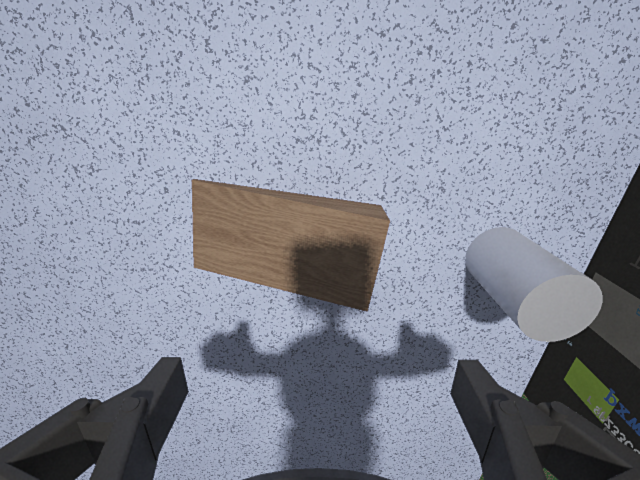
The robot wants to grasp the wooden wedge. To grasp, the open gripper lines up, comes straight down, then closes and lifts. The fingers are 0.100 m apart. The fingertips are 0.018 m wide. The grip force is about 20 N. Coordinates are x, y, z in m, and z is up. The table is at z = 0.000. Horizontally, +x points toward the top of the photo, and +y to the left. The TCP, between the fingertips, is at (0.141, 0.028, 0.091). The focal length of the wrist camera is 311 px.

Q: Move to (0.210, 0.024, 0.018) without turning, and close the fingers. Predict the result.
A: The fingers miss it, and close on air.

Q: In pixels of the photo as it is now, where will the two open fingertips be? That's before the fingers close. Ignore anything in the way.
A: (229, 156) and (428, 158)

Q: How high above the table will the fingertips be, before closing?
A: 0.018 m

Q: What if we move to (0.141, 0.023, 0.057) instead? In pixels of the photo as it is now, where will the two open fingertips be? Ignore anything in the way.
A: (225, 317) and (437, 319)

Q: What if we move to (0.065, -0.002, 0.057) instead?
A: (285, 427) and (461, 428)
